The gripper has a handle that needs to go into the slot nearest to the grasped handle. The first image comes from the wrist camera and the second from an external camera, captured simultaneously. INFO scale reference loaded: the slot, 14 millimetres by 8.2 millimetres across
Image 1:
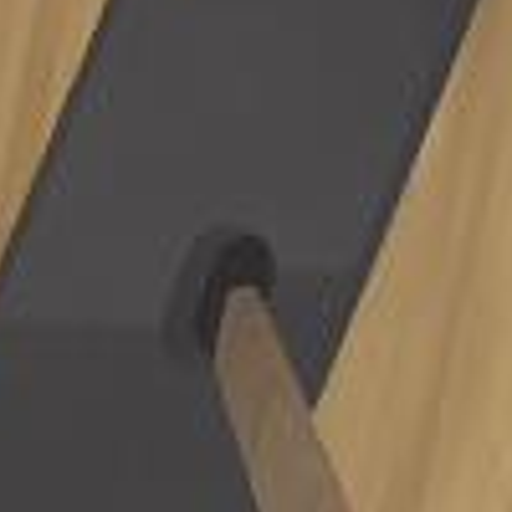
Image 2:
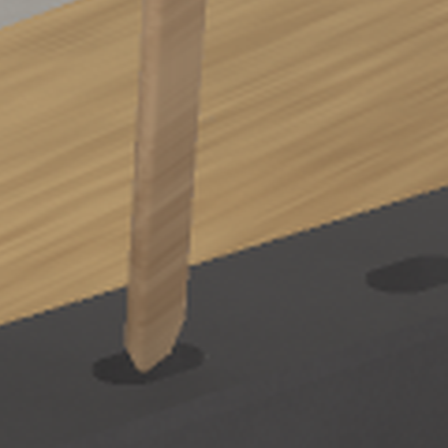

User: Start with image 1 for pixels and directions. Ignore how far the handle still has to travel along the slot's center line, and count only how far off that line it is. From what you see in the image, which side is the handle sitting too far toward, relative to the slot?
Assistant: The right
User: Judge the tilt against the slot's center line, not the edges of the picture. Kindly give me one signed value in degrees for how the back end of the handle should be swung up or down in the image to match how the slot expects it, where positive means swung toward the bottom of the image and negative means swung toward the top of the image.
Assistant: -16°
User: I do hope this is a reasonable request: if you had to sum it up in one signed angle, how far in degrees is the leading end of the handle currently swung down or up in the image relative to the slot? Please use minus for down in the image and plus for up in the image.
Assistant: +16°
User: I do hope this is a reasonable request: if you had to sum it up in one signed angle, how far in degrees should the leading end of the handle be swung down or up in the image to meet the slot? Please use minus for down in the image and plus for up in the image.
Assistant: -16°
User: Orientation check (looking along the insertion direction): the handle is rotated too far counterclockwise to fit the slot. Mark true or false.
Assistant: True
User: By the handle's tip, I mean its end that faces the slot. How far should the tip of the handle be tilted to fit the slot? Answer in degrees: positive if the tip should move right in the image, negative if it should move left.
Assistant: +10°
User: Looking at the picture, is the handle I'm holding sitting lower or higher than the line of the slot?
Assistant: lower
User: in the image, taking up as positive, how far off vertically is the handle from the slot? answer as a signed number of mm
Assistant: -1.7 mm
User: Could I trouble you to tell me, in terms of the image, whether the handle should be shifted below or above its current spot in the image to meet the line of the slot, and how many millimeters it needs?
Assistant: Above, 1.7 mm
